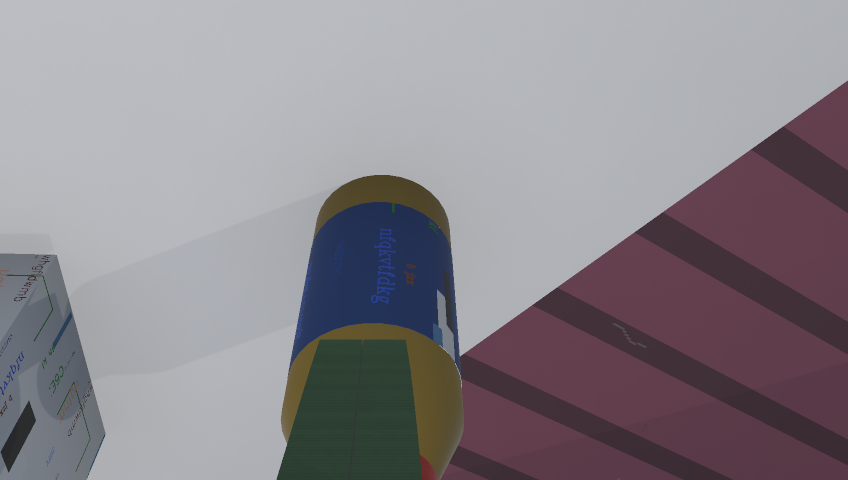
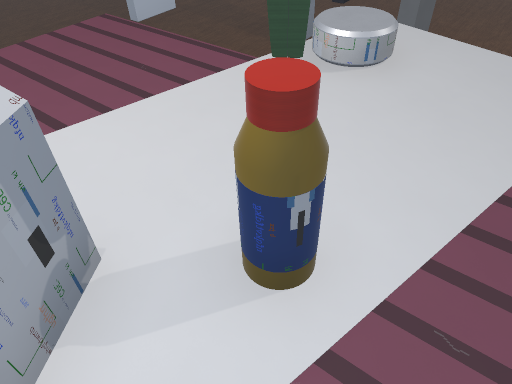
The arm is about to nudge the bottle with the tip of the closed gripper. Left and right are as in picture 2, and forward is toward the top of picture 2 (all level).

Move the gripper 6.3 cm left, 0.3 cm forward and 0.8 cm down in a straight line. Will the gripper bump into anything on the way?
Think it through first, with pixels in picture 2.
Path of the gripper's tip: (287, 55) to (158, 73)
Height above the table: 9.8 cm to 8.9 cm
Nothing is in the way.
Answer: No
